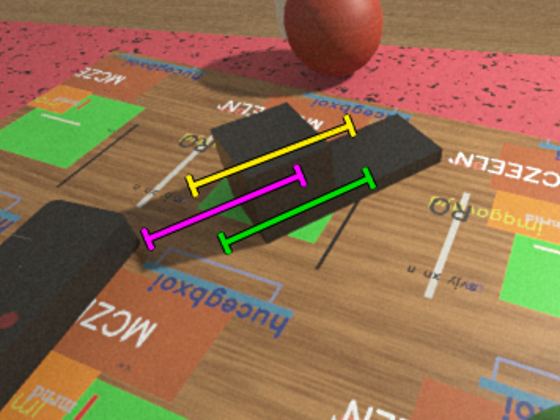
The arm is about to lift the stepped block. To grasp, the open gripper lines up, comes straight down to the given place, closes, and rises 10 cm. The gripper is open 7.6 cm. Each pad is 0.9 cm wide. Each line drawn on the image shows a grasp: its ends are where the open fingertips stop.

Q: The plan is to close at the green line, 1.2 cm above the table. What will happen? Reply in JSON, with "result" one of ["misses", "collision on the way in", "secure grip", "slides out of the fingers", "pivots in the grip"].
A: {"result": "secure grip"}
